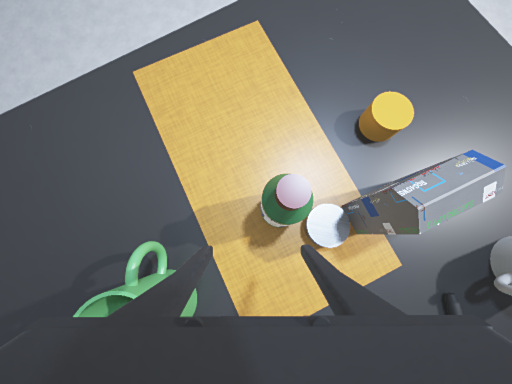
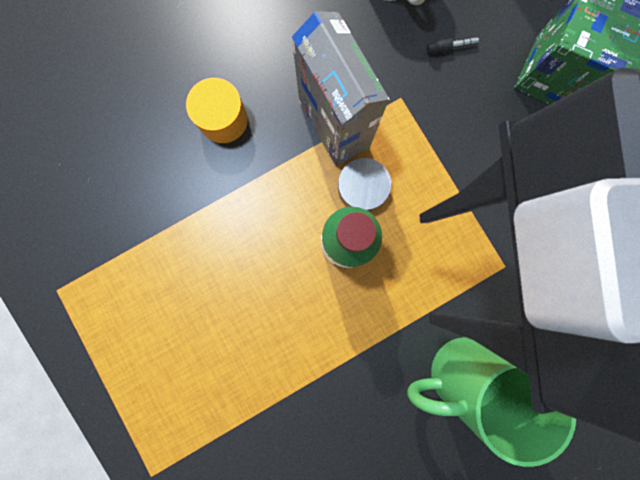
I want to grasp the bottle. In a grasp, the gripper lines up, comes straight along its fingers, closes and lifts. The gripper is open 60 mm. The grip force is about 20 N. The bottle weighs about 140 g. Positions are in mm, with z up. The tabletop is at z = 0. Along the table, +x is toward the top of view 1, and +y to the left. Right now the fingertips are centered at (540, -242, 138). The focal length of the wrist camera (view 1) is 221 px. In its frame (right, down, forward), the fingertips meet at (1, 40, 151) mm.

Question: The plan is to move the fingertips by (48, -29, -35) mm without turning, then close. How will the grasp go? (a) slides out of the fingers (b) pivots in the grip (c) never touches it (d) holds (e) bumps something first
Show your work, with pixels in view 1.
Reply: Open fingertips: (256, 191) and (324, 191)
Their height above the table: 103 mm
Way in: clear.
The fingers overlap it by 21 mm from their tips.
Width at the pads: 27 mm
Once gripped, the pads press on it head-on.
Weight: about 140 g
Center of mass: (283, 203)
The pads can hold that.
Answer: d

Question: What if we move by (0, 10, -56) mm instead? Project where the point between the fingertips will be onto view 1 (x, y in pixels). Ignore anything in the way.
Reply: (246, 246)

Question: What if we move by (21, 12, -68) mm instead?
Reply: (244, 224)

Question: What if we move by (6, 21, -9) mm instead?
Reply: (227, 241)

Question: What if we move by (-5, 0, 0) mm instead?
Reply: (256, 257)

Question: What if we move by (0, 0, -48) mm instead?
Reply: (256, 246)

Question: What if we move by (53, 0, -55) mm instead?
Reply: (256, 190)

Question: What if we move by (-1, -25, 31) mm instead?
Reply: (302, 255)

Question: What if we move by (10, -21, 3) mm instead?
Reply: (287, 236)
